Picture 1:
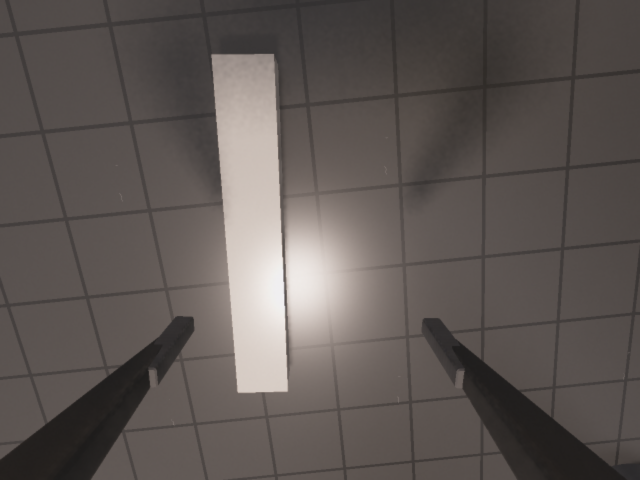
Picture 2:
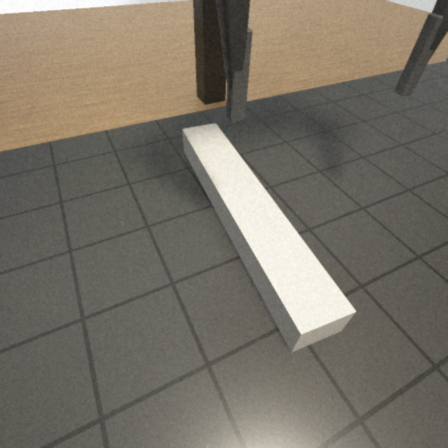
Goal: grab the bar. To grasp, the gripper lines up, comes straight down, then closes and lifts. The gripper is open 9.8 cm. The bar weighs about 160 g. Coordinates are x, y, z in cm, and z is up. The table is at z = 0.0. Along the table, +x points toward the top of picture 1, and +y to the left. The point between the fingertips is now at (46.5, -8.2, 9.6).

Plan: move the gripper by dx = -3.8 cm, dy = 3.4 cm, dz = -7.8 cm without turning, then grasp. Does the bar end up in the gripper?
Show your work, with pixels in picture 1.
Open fingertips: (184, 322) and (331, 323)
Their height above the table: 1.8 cm
Way in: clear.
The fingers overlap it by 0.7 cm from their tips.
Width at the pads: 3.3 cm
Once gripped, the pads press on it head-on.
Weight: about 160 g
Center of mass: (256, 237), 5.8 cm horizontally from the middle of where it's gripped
The pads can hold that.
Answer: Yes.
